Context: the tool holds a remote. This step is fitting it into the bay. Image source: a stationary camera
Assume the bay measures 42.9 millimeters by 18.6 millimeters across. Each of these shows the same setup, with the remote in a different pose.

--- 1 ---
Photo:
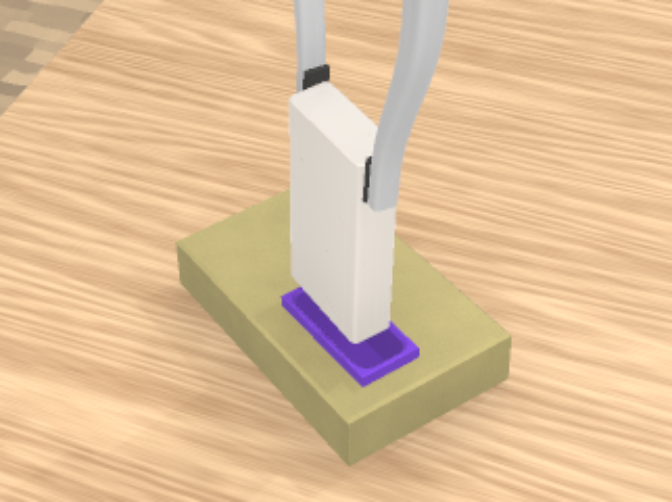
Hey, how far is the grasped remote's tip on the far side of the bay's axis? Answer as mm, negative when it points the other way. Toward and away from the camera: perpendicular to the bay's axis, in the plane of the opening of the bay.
6
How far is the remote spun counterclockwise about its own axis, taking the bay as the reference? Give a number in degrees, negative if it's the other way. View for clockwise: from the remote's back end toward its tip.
-2
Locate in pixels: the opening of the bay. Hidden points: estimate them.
(348, 320)
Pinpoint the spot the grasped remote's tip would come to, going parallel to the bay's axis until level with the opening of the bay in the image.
(339, 309)
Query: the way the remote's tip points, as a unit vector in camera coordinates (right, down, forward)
[0.07, 0.73, 0.67]

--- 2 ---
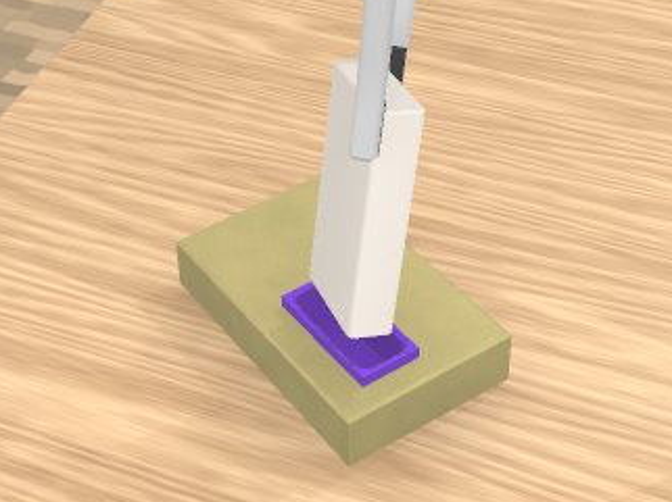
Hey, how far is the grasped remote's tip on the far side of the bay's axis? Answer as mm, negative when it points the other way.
-5
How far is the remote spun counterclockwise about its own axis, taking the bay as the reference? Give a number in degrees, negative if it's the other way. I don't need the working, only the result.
-16
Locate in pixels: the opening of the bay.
(348, 320)
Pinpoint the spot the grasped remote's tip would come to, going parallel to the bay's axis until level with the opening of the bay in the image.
(349, 330)
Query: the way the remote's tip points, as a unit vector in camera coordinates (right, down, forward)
[-0.05, 0.88, 0.47]

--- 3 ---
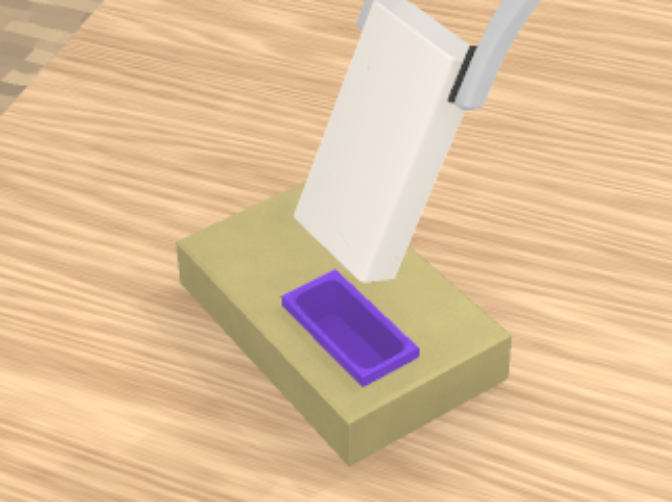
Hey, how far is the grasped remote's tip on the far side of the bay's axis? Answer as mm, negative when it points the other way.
2
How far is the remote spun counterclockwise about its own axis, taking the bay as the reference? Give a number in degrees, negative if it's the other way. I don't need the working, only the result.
0
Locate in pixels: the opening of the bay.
(348, 320)
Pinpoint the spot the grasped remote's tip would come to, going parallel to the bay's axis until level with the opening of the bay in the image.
(343, 316)
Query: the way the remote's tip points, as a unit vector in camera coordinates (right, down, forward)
[-0.26, 0.85, 0.46]
